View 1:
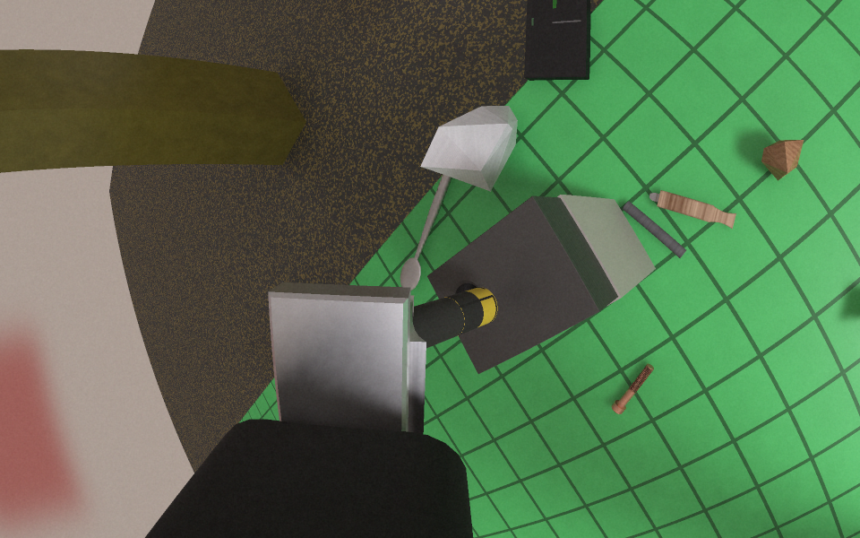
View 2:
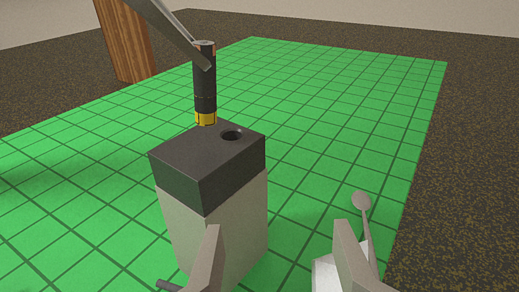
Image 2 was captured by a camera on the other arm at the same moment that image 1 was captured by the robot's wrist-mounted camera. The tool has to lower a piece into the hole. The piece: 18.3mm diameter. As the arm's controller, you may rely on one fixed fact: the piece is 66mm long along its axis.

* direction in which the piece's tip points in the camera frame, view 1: [0.69, -0.15, 0.70]
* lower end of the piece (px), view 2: [206, 121]
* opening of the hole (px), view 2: [231, 134]
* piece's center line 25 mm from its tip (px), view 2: [205, 94]
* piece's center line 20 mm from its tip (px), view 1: [456, 314]
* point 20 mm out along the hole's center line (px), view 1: [445, 307]

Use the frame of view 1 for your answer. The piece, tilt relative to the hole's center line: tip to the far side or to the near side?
near side

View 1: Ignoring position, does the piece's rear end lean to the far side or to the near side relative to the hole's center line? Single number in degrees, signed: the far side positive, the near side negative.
6
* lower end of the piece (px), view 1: [482, 305]
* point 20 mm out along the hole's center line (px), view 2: [230, 114]

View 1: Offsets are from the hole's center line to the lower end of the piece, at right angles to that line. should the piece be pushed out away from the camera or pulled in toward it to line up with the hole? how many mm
pushed out away from the camera, 21.7 mm
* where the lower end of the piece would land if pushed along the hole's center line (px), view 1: [501, 298]
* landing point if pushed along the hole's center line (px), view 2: [208, 140]
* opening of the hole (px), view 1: [466, 300]
